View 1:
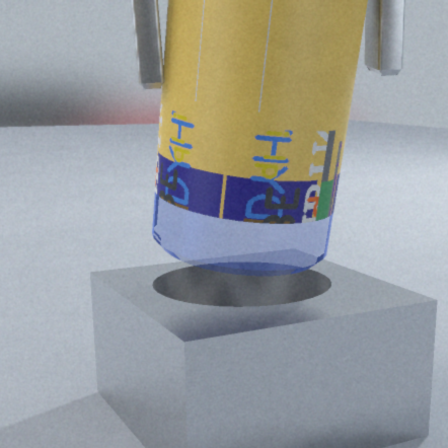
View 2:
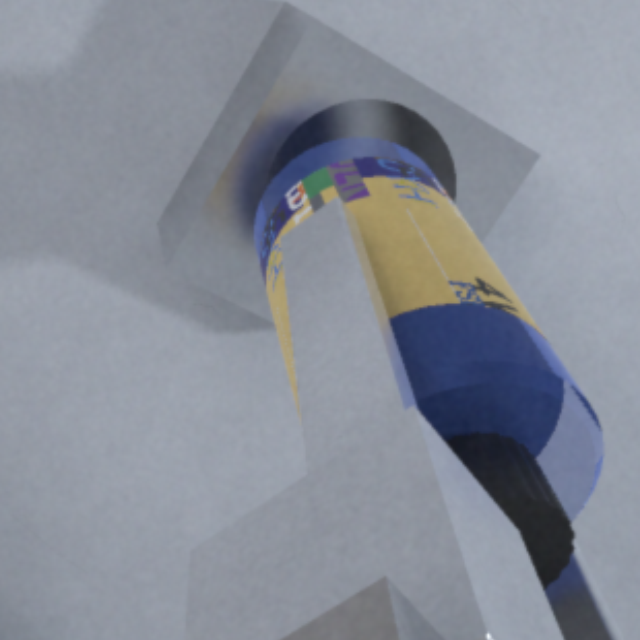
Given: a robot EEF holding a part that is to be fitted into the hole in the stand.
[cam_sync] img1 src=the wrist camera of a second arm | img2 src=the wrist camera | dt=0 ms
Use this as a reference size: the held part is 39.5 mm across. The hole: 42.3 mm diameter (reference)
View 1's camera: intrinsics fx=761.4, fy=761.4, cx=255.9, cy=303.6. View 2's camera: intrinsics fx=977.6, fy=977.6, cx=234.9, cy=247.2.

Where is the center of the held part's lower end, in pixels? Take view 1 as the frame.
(239, 248)
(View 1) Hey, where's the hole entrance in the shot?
(242, 281)
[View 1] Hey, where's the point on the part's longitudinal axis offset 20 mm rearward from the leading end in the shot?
(249, 160)
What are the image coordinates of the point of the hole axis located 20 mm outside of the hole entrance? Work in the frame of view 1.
(241, 197)
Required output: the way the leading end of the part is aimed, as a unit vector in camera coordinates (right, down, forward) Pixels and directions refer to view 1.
[-0.12, 0.92, 0.37]
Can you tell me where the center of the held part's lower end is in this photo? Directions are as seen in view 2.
(347, 222)
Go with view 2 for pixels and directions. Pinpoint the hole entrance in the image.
(361, 196)
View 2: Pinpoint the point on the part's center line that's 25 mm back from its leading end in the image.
(376, 284)
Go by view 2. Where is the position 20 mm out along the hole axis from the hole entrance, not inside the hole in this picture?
(387, 226)
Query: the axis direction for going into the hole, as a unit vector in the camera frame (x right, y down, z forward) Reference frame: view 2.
[-0.13, -0.34, 0.93]
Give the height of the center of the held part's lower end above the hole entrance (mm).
9.3
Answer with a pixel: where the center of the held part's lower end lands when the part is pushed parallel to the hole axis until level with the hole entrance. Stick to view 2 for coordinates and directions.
(337, 209)
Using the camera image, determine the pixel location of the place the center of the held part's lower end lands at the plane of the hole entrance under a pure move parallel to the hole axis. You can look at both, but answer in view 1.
(239, 288)
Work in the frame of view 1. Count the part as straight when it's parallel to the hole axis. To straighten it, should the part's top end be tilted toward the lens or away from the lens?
Away from the lens, 6.0 degrees.
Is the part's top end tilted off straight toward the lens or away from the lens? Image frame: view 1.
Toward the lens, 6.0 degrees.
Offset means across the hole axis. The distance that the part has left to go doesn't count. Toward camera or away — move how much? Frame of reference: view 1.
5.7 mm away from the camera.
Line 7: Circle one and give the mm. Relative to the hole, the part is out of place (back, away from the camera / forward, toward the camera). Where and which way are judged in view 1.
Forward, toward the camera, 5.7 mm
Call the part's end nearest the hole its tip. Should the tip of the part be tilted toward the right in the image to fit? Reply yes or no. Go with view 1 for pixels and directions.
yes
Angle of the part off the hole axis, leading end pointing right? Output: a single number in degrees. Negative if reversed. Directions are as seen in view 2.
1.3
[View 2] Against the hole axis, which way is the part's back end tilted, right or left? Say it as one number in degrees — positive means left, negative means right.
1.3
